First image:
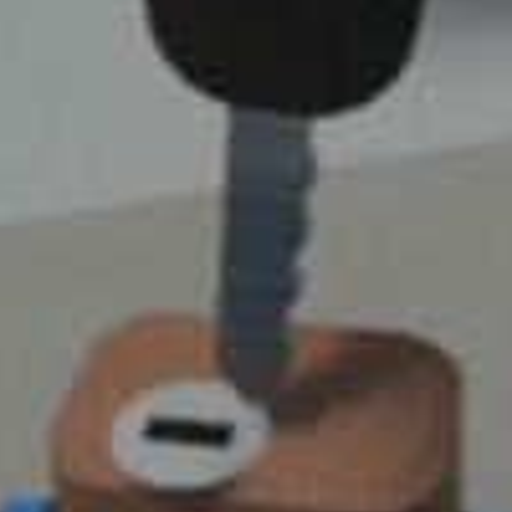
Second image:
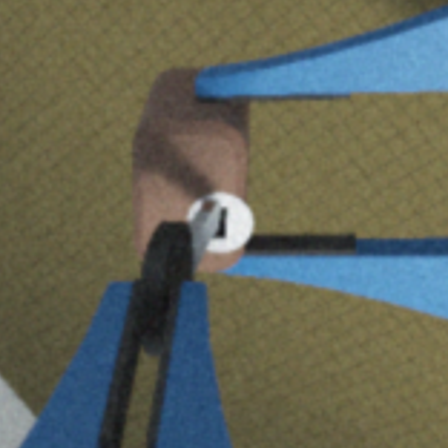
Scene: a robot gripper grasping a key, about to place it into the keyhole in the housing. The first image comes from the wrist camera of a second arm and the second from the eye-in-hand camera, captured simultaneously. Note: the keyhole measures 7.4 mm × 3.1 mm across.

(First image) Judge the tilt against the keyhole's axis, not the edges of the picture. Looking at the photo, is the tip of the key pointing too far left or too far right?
It's pointing too far left.
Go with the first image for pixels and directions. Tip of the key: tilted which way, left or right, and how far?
6.8° to the left
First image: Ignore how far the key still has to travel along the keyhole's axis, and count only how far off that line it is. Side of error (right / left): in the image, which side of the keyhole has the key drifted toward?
Right
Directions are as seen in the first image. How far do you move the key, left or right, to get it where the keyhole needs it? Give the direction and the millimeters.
6.0 mm left
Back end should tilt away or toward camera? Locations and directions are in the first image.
toward
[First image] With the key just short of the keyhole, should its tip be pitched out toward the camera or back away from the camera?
Back away from the camera
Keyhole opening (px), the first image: (189, 432)
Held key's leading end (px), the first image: (260, 395)
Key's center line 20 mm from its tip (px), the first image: (274, 174)
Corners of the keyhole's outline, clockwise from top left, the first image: (150, 416), (237, 424), (228, 449), (140, 440)
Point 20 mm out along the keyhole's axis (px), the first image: (168, 234)
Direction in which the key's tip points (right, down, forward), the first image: [-0.09, 0.90, 0.42]
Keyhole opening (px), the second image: (219, 223)
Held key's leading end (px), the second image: (213, 204)
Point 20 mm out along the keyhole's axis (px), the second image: (214, 274)
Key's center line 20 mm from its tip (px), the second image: (190, 246)
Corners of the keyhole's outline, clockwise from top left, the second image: (212, 206), (227, 206), (227, 239), (212, 239)
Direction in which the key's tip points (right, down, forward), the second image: [0.18, -0.25, 0.95]
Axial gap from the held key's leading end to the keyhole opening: 3.8 mm
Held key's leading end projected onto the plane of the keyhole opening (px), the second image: (214, 196)
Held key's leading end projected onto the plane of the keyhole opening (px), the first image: (262, 430)
